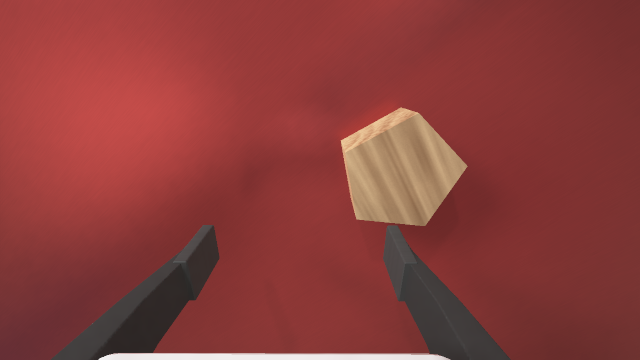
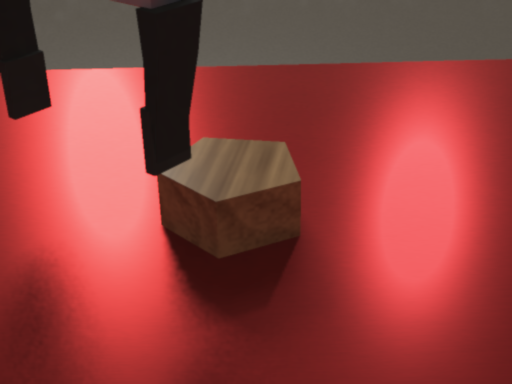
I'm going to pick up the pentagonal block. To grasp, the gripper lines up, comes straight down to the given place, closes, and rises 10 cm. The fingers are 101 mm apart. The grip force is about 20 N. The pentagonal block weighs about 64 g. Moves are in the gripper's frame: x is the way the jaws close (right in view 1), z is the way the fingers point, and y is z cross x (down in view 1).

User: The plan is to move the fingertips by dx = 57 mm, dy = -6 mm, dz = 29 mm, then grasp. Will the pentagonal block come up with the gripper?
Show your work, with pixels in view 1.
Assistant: Open fingertips: [313, 209] and [456, 210]
Their height above the table: 14 mm
Way in: clear.
The fingers overlap it by 17 mm from their tips.
Width at the pads: 51 mm
Once gripped, the pads press on it about 20° from head-on.
Weight: about 64 g
Center of mass: [394, 169], 28 mm horizontally from the middle of where it's gripped
The pads can hold that.
Answer: Yes.

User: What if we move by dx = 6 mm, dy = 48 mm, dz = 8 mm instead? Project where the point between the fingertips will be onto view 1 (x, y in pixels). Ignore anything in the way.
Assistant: [311, 292]

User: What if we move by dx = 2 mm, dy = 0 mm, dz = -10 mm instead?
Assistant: [303, 253]

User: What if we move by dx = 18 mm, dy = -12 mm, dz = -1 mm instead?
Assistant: [330, 226]

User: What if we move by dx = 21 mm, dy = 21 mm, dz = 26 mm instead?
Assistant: [332, 245]
